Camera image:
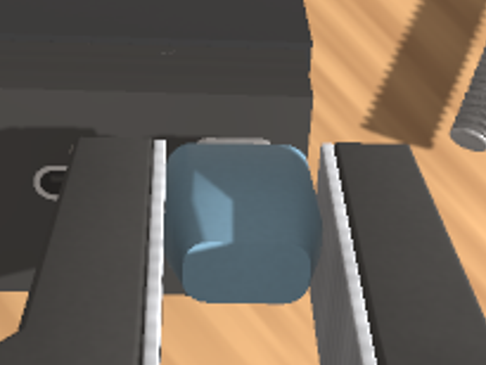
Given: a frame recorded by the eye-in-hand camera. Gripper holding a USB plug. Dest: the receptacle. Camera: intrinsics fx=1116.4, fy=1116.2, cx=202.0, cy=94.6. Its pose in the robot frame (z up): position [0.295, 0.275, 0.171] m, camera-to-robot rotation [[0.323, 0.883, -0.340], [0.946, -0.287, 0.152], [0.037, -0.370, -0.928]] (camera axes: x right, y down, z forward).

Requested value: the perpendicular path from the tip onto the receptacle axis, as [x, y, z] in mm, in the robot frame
[-1.7, -17.3, -5.3]

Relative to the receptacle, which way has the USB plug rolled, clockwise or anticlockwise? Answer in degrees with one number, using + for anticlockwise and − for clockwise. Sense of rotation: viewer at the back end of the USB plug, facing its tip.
0

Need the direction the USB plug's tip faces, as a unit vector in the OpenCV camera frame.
[-0.02, -0.38, 0.93]

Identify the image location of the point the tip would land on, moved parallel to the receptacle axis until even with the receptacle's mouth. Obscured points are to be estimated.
(233, 135)

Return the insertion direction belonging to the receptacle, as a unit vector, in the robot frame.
[-0.73, 0.26, -0.63]

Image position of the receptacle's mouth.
(80, 183)

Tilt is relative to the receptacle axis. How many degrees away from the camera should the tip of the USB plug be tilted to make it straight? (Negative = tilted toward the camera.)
-7°

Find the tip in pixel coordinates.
(233, 148)

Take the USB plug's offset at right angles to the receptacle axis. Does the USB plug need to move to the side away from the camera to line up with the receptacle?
Yes

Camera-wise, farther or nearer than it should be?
Nearer

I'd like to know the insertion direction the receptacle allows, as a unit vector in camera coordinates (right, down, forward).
[-0.01, -0.49, 0.87]
